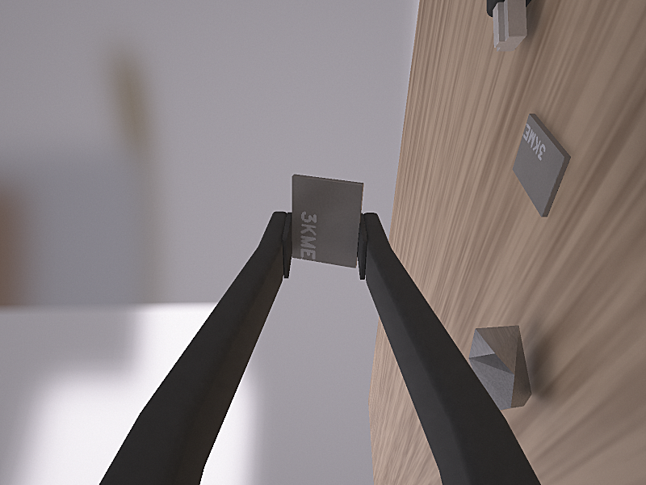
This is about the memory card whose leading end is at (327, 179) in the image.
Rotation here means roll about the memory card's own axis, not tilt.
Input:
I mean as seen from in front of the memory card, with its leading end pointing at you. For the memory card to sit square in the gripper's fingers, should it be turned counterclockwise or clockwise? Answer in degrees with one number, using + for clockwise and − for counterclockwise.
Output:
-14
